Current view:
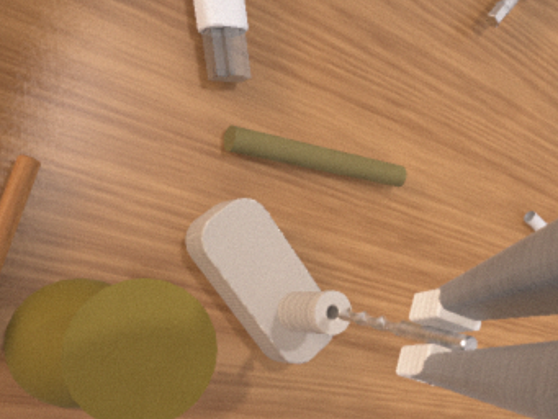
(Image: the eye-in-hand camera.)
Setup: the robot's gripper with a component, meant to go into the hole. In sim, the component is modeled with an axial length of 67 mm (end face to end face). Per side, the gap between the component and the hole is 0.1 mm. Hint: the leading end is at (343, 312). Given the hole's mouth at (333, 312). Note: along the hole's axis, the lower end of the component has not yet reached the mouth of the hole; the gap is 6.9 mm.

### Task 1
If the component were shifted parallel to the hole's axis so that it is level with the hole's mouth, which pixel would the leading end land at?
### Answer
(330, 312)
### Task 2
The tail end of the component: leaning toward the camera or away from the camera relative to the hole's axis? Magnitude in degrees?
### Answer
Toward, 9°
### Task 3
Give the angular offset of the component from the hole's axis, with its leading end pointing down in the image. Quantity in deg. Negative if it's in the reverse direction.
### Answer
-6
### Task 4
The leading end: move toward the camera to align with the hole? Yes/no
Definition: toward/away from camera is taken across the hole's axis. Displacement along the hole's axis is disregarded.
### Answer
No
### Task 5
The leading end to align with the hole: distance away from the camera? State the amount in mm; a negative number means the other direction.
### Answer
1
